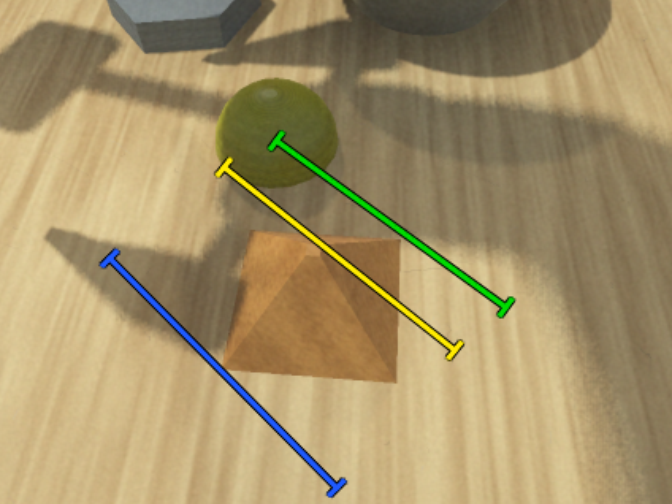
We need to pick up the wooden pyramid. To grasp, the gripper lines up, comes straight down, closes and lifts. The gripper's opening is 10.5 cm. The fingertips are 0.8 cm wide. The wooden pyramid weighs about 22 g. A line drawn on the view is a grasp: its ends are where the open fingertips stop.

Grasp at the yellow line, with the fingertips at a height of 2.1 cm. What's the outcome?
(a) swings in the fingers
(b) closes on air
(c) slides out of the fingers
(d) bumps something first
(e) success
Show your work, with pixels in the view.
Open fingertips: [224, 167] and [454, 350]
Way in: clear.
The fingers overlap it by 0.8 cm from their tips.
They meet a corner or a slope.
That's too steep for friction to hold.
Answer: c
